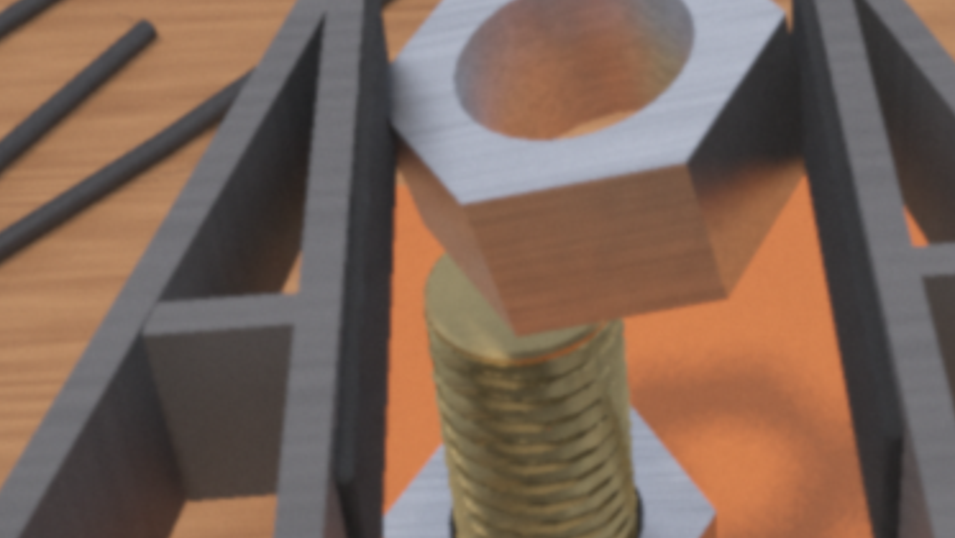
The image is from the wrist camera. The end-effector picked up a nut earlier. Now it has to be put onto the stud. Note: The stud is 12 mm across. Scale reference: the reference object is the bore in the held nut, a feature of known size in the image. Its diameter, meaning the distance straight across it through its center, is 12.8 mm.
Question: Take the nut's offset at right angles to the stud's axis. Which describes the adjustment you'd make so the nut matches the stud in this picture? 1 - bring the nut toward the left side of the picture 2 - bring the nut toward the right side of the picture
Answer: 1
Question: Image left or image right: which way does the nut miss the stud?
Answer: Image right
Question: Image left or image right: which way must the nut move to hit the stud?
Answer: Image left
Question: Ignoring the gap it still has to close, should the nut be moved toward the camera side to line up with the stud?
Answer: No
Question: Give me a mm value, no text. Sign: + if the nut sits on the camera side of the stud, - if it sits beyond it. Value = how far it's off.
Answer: 4
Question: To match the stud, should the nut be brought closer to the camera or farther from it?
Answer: Farther
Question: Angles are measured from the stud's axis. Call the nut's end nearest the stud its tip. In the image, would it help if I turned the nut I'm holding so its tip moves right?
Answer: No
